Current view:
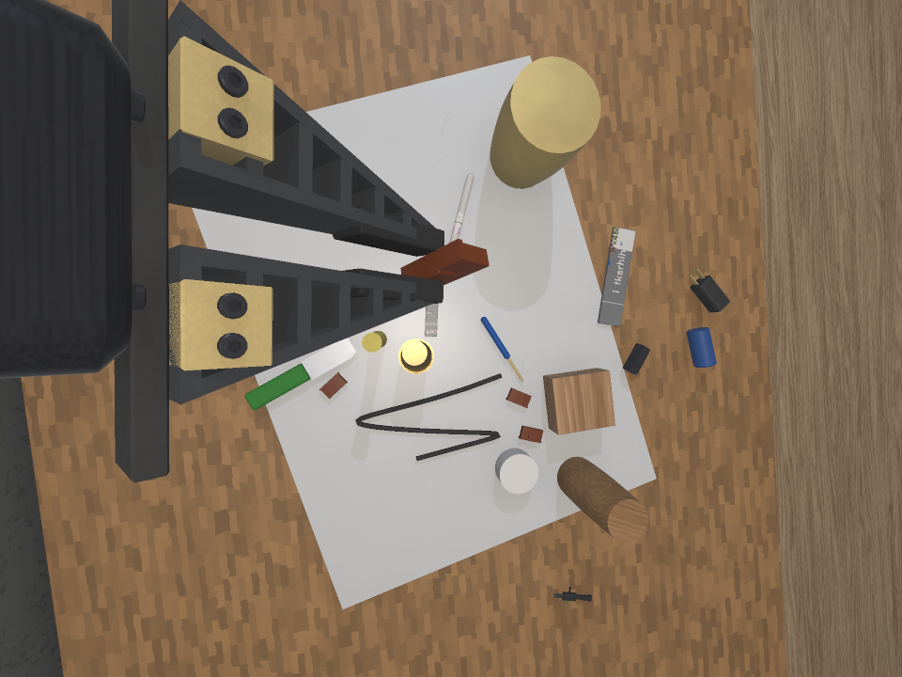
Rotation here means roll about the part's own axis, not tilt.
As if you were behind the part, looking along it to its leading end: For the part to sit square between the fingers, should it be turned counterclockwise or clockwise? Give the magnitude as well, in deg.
14 deg clockwise

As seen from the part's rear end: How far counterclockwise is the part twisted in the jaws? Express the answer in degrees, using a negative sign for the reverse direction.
14

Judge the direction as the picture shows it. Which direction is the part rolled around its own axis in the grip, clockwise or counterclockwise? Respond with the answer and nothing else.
Counterclockwise
